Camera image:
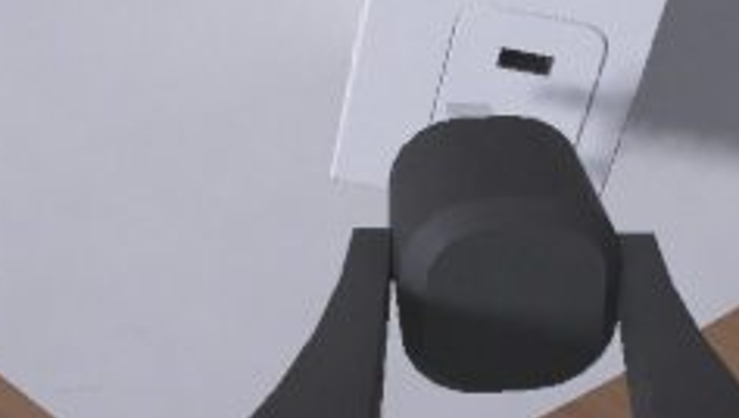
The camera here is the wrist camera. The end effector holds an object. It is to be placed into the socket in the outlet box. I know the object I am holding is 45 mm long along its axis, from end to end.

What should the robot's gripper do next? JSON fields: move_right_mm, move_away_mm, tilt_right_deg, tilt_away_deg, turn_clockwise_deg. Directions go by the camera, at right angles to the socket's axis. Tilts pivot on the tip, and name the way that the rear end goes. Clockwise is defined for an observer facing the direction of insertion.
{"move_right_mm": 7.5, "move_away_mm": 0.1, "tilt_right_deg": -8, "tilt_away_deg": 10, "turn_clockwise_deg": 11}
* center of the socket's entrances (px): (515, 96)
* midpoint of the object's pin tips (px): (466, 146)
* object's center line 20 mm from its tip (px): (485, 209)
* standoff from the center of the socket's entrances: 14 mm
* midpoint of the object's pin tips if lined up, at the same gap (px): (517, 146)
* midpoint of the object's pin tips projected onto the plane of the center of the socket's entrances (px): (467, 96)
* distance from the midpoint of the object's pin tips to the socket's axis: 7 mm
